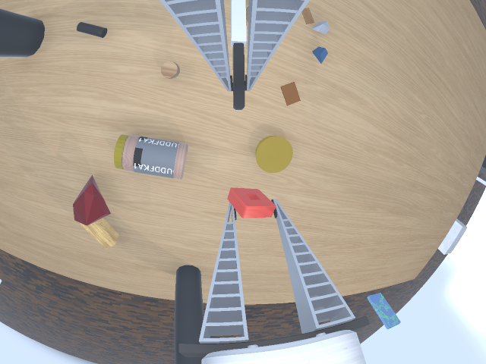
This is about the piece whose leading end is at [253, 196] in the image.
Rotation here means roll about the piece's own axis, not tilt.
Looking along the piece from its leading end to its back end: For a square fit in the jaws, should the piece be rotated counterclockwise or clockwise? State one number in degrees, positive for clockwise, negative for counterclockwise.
22
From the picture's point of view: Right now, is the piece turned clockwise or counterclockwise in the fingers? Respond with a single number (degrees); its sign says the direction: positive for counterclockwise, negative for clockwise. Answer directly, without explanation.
22
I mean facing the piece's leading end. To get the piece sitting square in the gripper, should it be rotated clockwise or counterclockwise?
clockwise
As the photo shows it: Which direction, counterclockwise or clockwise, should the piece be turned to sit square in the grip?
clockwise
